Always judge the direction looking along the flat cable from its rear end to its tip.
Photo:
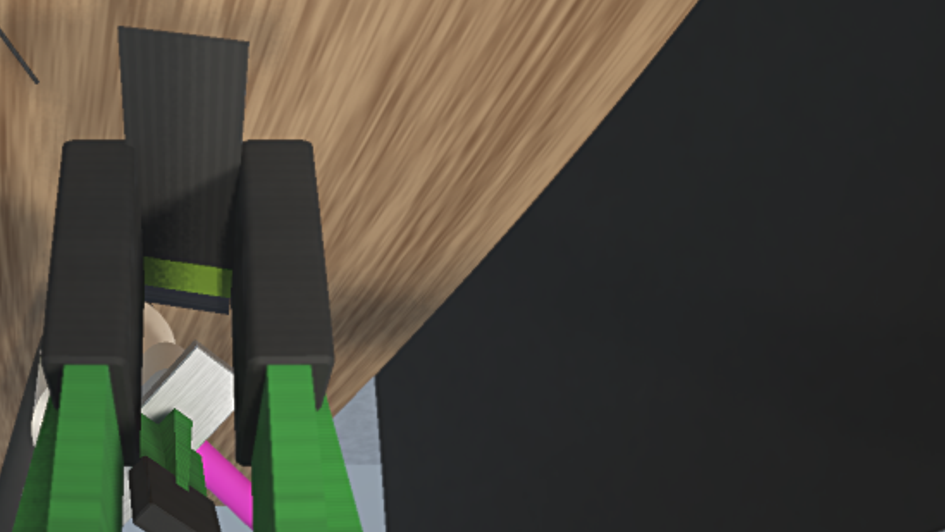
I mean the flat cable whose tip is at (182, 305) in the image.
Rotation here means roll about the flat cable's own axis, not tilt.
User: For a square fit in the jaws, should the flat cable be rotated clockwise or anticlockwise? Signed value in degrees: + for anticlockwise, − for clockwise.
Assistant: +10
